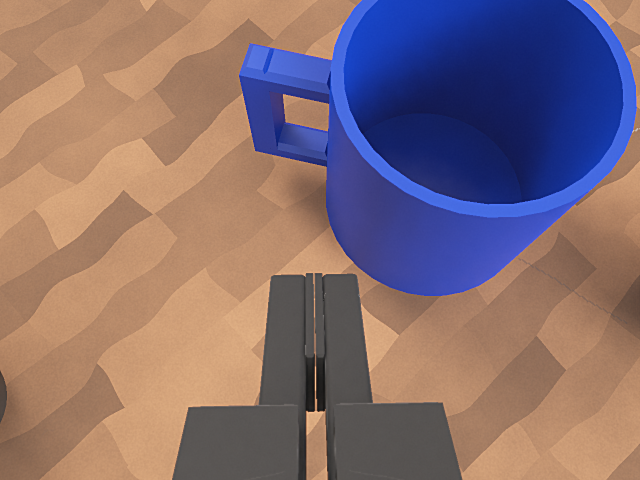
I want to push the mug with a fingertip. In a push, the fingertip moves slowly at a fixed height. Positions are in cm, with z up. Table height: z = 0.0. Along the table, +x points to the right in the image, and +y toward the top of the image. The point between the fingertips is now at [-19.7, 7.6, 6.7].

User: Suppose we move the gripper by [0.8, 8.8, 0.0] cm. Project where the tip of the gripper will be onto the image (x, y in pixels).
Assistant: [339, 22]

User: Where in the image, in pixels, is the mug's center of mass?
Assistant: [427, 155]

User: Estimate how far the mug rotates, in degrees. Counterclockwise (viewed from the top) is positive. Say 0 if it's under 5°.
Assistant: -32

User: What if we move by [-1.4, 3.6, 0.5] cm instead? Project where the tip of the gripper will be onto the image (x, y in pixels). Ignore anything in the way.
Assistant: [261, 164]

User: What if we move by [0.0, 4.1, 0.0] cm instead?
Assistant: [314, 157]
